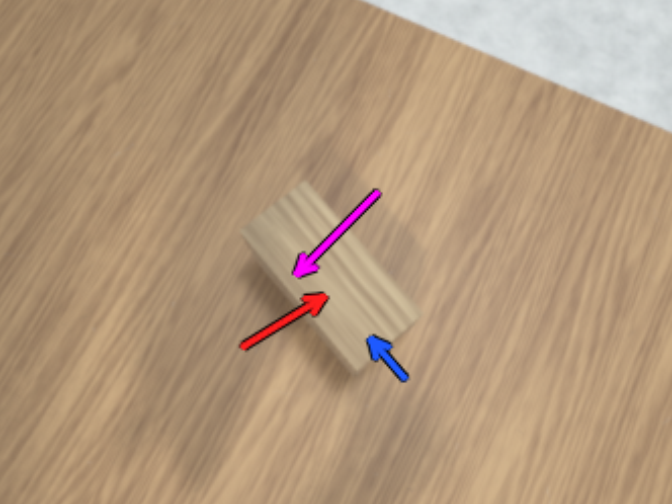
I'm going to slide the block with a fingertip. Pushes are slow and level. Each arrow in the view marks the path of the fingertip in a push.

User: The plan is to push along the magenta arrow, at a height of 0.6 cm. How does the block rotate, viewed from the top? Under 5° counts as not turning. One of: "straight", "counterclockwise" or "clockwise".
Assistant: counterclockwise
